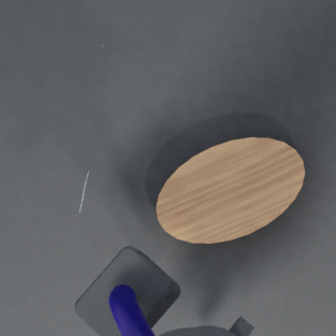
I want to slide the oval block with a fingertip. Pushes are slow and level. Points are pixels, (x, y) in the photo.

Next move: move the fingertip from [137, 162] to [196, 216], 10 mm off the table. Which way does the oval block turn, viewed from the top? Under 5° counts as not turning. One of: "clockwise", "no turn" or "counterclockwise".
counterclockwise
